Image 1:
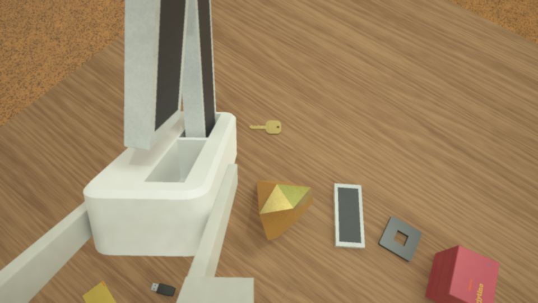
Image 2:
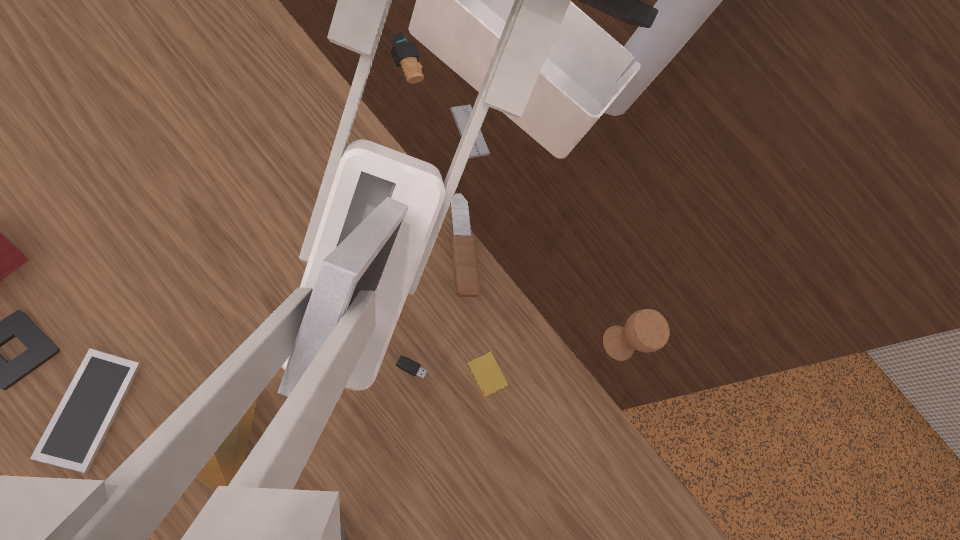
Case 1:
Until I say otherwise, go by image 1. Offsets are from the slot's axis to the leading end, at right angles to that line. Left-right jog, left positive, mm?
-7.2 mm

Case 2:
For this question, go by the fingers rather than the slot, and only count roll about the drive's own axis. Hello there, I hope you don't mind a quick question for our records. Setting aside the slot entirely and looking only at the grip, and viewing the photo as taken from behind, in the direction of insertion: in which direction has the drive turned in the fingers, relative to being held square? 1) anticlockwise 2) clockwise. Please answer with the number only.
2

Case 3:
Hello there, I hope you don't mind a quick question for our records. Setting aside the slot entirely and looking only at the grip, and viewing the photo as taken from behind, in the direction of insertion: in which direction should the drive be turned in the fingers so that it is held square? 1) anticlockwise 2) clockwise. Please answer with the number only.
1

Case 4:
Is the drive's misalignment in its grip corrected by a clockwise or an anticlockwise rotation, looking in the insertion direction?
Anticlockwise

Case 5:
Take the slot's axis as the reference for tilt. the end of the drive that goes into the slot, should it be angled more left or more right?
right

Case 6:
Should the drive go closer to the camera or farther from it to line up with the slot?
Closer

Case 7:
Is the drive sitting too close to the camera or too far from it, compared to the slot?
Too far

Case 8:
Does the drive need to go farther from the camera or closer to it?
Closer to the camera, by 3.3 mm.

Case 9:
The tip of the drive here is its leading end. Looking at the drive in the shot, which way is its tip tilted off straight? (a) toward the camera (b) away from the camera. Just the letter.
b

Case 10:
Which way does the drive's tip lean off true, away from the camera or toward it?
Away

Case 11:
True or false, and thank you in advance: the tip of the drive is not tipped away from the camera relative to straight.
False
